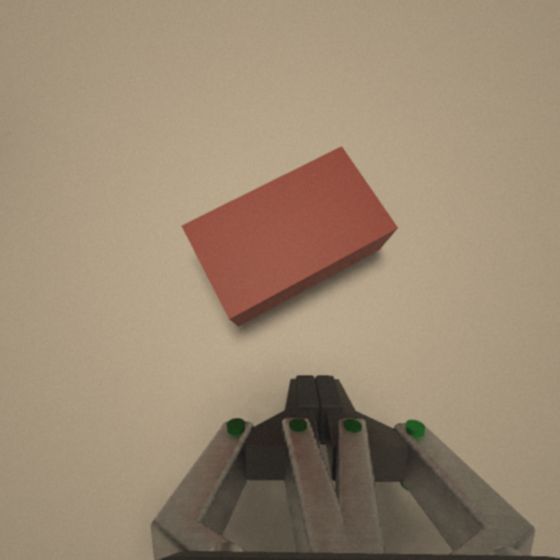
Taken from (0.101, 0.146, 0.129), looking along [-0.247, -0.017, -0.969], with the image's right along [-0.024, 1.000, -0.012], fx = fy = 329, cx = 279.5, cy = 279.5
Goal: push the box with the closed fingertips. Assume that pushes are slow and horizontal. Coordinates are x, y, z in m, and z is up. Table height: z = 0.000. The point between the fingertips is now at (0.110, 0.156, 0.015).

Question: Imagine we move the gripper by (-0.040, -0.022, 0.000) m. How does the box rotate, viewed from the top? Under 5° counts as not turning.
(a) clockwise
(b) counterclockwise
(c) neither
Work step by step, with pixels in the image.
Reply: The push goes from (314, 392) to (254, 272).
In the image, it goes mostly up.
The center of mass is at (288, 238).
The push's line passes left of the center of mass.
Pushing up, left of the center of mass, turns it clockwise.
Answer: a
